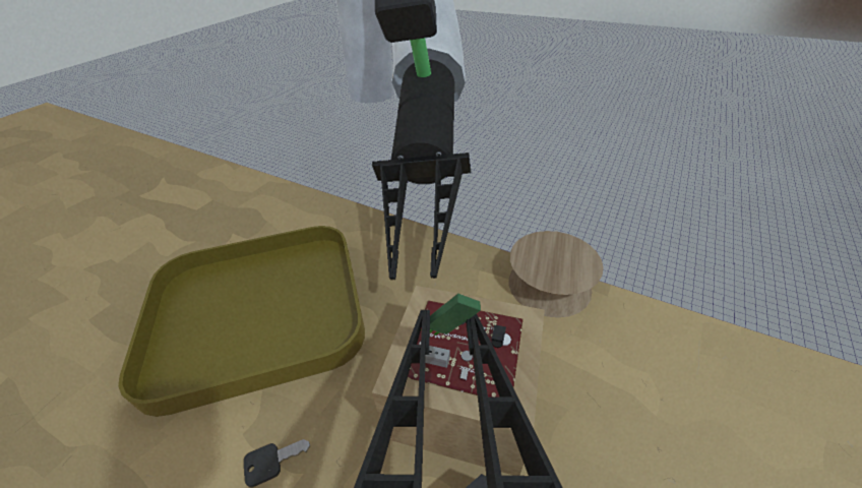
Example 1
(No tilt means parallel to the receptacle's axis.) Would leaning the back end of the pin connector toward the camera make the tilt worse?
Yes
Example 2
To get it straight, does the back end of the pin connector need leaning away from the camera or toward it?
Away from the camera
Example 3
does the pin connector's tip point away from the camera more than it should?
yes
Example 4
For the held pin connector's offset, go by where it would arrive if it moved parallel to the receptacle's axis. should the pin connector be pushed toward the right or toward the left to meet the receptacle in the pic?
toward the right
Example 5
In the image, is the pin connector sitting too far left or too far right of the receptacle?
Left
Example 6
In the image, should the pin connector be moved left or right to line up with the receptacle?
Right
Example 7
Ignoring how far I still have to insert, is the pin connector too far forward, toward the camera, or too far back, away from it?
It's too far forward.
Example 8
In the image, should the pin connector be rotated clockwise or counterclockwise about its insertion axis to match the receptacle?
clockwise
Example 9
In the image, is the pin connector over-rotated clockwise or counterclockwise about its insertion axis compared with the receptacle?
counterclockwise
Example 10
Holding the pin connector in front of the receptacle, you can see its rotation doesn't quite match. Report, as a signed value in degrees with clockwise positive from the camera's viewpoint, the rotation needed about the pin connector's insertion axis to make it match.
+15 degrees
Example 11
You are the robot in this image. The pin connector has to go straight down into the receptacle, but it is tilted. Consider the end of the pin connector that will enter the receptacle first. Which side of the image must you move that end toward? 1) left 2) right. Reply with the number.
2
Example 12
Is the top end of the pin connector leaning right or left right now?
Right
